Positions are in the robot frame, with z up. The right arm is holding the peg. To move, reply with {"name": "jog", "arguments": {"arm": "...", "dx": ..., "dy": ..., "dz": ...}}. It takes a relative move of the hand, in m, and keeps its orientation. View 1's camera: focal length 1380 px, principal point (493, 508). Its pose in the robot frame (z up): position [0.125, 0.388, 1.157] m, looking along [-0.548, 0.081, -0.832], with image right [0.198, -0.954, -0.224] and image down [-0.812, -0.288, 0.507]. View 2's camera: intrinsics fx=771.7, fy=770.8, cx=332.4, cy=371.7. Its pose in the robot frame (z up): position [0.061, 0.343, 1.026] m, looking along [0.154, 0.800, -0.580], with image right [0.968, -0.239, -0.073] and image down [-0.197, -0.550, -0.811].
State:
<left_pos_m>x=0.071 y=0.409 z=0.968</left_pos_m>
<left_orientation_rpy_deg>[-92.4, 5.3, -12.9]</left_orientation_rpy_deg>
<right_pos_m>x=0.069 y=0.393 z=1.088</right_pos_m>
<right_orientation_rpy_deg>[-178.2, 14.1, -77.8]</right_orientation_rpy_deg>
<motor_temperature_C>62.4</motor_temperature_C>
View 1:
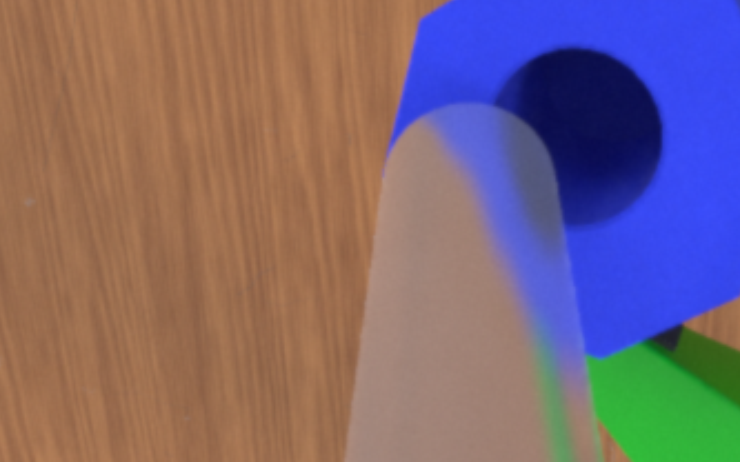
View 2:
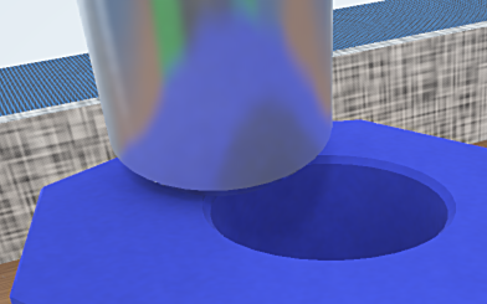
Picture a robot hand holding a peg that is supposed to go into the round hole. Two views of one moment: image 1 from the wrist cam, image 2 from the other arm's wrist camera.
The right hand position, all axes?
x=0.069 y=0.393 z=1.088

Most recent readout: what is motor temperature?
62.4 C

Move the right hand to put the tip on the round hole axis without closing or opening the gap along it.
{"name": "jog", "arguments": {"arm": "right", "dx": 0.008, "dy": -0.011, "dz": -0.001}}
